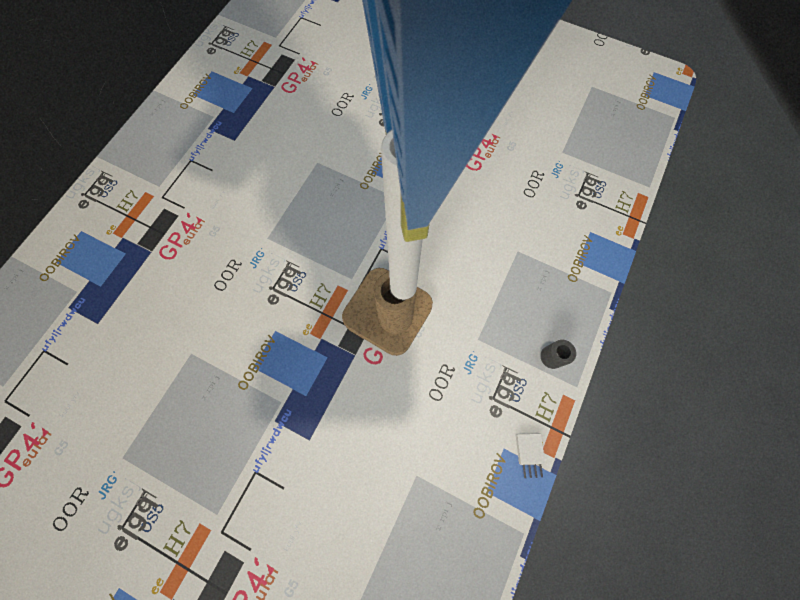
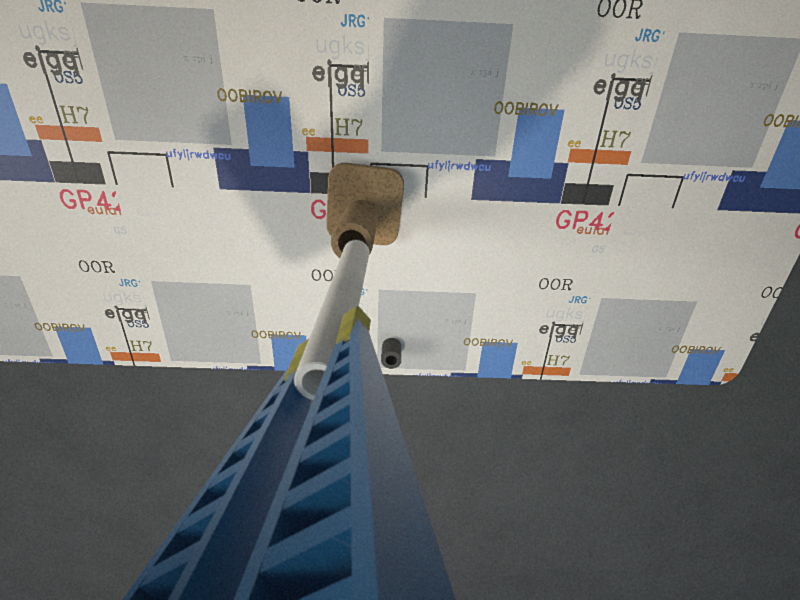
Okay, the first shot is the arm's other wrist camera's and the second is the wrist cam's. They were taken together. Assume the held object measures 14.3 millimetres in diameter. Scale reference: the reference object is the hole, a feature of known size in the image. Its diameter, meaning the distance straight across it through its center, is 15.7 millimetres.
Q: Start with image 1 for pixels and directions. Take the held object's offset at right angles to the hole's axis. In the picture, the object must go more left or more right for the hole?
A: More left
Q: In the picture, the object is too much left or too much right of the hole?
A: Too much right
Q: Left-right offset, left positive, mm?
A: -4.8 mm
